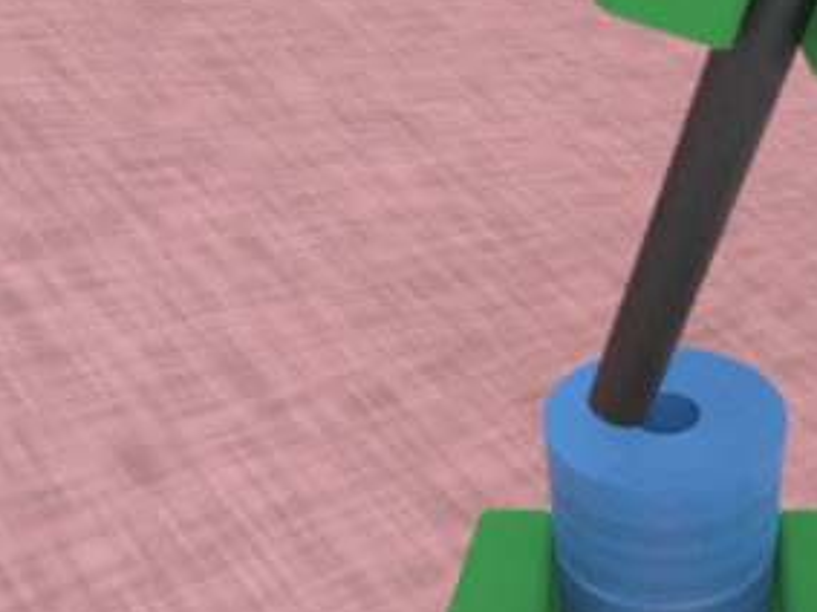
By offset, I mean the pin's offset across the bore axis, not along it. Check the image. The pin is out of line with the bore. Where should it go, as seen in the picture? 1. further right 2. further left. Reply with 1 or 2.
1

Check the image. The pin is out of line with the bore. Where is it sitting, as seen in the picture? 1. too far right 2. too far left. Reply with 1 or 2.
2

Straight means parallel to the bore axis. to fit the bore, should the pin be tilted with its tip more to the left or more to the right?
right

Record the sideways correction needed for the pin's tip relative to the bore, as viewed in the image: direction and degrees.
Right, 18°

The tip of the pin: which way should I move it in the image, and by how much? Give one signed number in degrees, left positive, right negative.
-18°

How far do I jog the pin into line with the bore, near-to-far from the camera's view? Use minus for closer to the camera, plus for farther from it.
+6.8 mm

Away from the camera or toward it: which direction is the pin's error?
Toward the camera.

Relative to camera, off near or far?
Near

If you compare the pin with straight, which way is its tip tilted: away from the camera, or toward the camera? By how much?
Away from the camera, 2 degrees

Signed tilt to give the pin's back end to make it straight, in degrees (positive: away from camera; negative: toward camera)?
+2°

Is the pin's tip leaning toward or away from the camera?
It's leaning away from the camera.
